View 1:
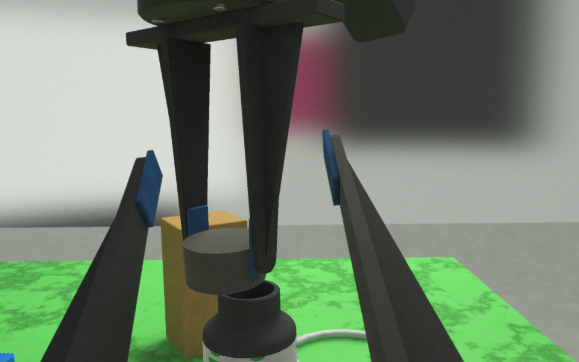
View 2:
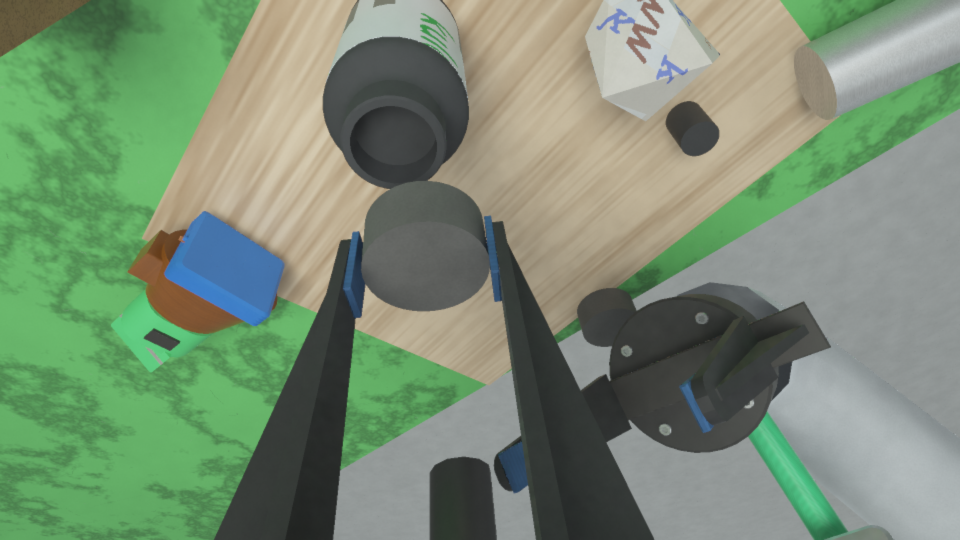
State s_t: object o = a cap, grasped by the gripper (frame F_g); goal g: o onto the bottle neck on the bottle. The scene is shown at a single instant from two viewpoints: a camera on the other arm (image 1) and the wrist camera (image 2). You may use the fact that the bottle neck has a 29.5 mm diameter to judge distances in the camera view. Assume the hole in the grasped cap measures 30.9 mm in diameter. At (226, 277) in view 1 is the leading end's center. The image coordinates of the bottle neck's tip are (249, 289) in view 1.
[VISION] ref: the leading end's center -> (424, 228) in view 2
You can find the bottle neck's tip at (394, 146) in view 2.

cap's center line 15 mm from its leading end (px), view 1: (224, 244)
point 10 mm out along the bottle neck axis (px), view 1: (248, 268)
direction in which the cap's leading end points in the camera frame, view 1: [0.03, 0.98, 0.19]
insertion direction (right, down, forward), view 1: [0.01, 0.99, 0.13]
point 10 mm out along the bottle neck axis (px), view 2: (392, 165)
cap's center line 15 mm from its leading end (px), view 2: (426, 265)
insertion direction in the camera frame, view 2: [-0.07, -0.68, 0.73]
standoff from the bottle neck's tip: 0.0125 m
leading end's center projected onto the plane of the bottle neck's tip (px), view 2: (424, 203)
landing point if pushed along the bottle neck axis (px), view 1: (227, 305)
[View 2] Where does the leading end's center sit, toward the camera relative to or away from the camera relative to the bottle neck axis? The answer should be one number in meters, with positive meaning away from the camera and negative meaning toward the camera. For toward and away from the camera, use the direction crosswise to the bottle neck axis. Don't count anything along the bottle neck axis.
0.0186
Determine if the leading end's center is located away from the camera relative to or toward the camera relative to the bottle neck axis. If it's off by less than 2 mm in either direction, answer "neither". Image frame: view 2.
away
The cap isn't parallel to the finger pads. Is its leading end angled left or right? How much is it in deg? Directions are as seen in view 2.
left, 1°
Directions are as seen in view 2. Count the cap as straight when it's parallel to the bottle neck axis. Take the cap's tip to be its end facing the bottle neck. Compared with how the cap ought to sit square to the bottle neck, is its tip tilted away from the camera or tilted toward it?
Toward it
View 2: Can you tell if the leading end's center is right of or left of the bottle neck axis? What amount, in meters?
right, 0.0097 m
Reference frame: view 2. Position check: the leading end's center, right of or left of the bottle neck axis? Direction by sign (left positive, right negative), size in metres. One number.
-0.0097
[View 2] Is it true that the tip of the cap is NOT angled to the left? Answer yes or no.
no
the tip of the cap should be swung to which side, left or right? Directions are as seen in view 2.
right
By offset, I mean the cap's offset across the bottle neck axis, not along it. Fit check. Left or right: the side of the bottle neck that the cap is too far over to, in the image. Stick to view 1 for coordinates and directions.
Left
